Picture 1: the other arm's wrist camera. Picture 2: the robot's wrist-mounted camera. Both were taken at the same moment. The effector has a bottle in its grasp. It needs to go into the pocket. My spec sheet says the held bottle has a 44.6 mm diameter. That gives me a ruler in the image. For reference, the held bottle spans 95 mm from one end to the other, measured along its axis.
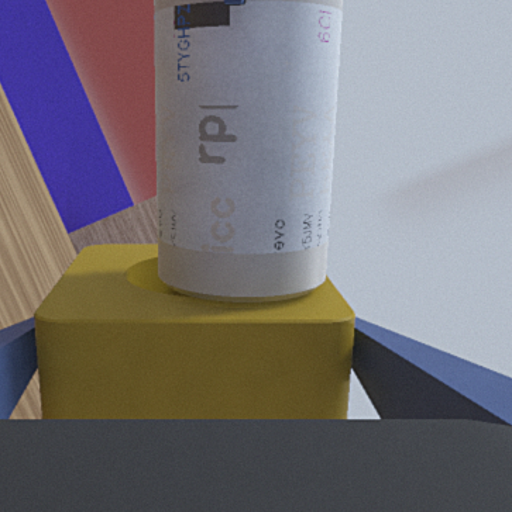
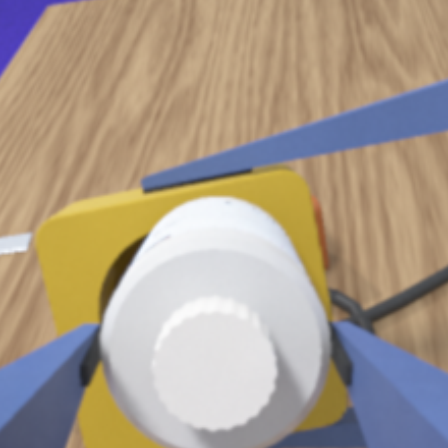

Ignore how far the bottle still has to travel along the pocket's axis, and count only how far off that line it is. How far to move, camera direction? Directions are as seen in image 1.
11.3 mm away from the camera.
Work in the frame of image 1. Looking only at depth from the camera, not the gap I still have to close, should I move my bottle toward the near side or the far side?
Toward the far side.
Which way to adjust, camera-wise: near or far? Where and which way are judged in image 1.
Far.
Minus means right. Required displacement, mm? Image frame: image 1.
8.7 mm
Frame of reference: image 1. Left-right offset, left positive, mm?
-8.7 mm
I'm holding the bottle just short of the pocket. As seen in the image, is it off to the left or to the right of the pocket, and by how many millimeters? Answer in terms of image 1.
To the right, 8.7 mm
